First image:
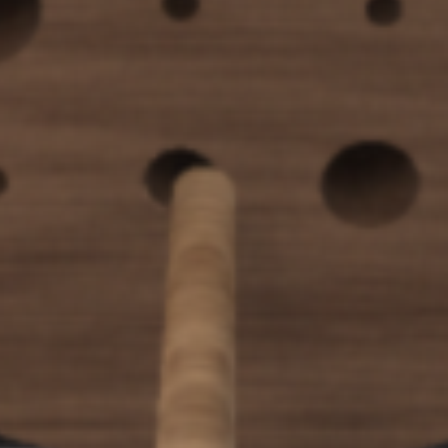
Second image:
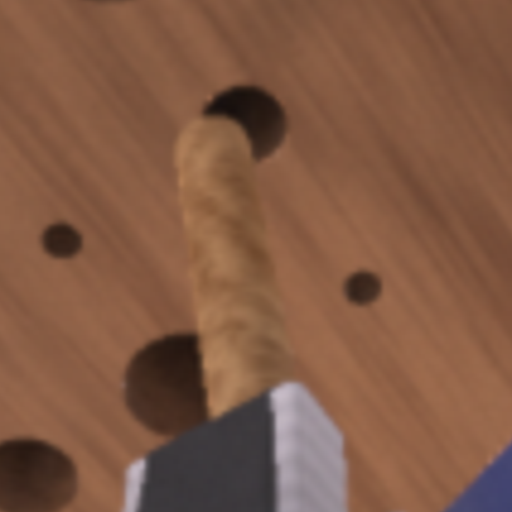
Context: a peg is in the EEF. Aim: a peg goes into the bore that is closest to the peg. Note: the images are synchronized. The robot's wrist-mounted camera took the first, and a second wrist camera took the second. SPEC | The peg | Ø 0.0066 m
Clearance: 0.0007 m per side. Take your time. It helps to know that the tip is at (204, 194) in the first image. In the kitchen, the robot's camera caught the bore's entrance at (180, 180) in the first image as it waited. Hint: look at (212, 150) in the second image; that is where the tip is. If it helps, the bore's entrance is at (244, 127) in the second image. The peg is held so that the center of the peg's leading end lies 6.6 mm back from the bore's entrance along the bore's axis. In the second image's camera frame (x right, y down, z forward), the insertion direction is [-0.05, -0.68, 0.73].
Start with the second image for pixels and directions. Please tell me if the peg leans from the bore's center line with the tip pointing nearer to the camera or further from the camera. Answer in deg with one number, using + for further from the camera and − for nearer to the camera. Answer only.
1
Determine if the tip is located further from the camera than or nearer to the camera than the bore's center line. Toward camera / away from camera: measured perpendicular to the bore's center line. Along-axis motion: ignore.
Nearer
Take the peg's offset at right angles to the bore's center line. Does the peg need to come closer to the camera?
No.
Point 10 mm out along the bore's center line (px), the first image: (179, 225)
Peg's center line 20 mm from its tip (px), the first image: (200, 304)
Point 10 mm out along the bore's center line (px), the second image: (248, 180)
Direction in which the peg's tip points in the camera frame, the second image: [-0.10, -0.66, 0.74]
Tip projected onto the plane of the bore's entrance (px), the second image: (211, 116)
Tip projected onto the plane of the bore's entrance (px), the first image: (204, 166)
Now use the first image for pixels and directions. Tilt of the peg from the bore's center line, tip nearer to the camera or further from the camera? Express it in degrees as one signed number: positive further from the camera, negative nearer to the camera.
-3
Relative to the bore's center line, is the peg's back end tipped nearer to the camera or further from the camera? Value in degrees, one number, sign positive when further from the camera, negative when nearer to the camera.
3
